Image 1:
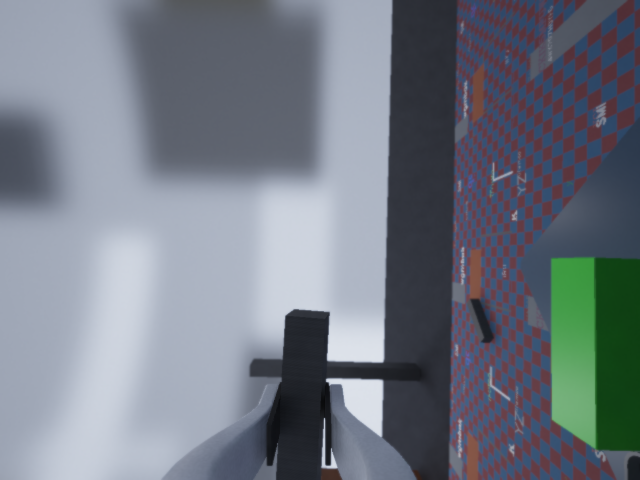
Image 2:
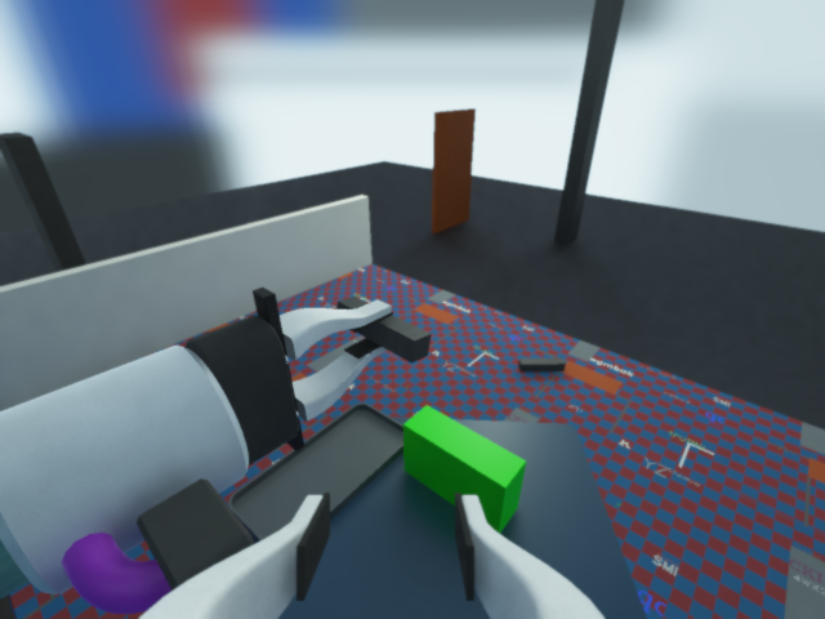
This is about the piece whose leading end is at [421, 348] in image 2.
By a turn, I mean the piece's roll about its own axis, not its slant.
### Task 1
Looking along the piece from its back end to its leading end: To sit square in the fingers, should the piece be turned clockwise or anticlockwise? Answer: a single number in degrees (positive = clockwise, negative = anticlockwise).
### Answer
8
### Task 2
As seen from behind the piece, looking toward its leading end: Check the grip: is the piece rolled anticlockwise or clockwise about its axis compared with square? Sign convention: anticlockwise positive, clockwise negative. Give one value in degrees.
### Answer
8
